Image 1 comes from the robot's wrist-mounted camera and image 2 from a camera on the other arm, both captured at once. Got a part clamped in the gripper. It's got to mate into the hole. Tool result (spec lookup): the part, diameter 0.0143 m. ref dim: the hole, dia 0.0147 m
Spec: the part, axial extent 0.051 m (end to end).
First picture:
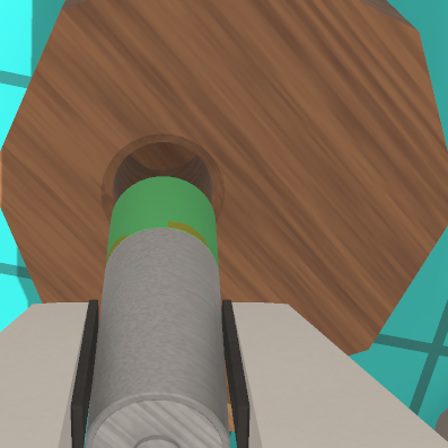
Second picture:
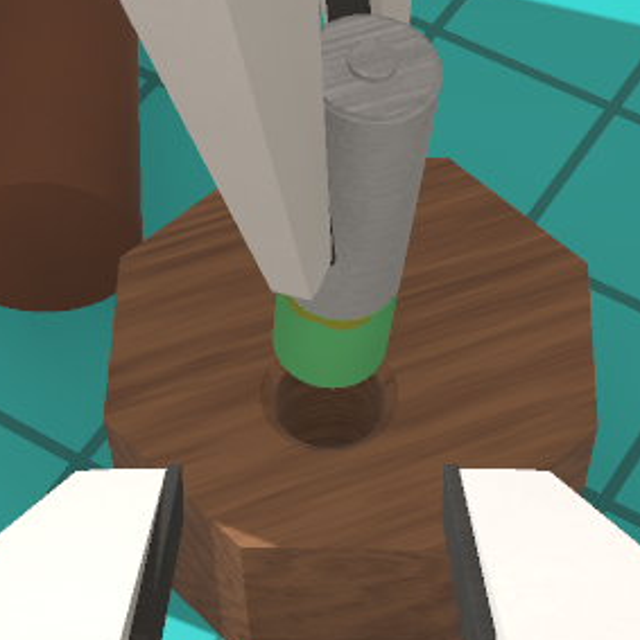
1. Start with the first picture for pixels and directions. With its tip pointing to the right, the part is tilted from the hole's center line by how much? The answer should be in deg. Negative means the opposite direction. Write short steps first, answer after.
Tip at (163, 223)
30 mm back along its center line: (160, 342)
If it were straight, that would be at (162, 318)
The difference has a component of 2.7 px to the left
At about 8.87 px/mm, that's 2.7 / 8.87 = 0.3 mm
Its back end leans asin(0.3 / 30) = 1° that way, so its tip points to the right
Answer: 1
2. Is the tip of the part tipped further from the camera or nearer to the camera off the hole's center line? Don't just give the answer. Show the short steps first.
Tip at (163, 223)
30 mm back along its center line: (160, 342)
If it were straight, that would be at (162, 318)
The difference has a component of 24.8 px further from the camera
At about 7.95 px/mm, that's 24.8 / 7.95 = 3.1 mm
Its back end leans asin(3.1 / 30) = 6° that way, so its tip points nearer to the camera
Answer: Nearer
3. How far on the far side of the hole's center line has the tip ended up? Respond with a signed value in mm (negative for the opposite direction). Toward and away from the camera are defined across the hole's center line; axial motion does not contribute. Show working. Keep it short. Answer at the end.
The first picture: tip at (163, 223), hole at (162, 194)
The second picture: tip at (329, 341), hole at (329, 393)
Let g be the gap along the axis, d the offset away from the first picture's camera, and s the offset to the right in the first picture
s ≈ 0.1 mm
In the first picture it looks 3.9 mm out along the axis: 0.33 g + 0.94 d = 3.9
In the second picture it looks 6.5 mm out along the axis: 0.56 g - 0.3 d + 0.77 s = 6.5
Solving: g = 11.5 mm, d = 0.1 mm
Answer: 0.1
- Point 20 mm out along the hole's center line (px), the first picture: (162, 245)
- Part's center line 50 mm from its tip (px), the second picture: (371, 65)
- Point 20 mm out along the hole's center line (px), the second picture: (327, 300)
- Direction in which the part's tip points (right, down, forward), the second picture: [-0.08, 0.46, 0.89]
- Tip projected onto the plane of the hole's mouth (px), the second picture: (330, 393)
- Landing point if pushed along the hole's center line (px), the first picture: (163, 195)
